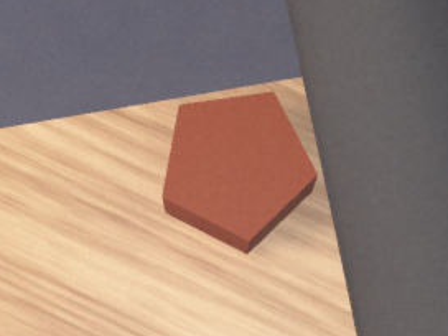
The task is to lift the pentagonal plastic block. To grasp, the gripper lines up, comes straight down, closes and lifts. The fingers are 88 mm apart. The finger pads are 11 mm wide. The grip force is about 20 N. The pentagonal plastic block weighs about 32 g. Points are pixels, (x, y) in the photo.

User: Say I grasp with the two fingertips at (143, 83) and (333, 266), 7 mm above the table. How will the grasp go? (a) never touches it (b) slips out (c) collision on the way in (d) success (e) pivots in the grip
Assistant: d
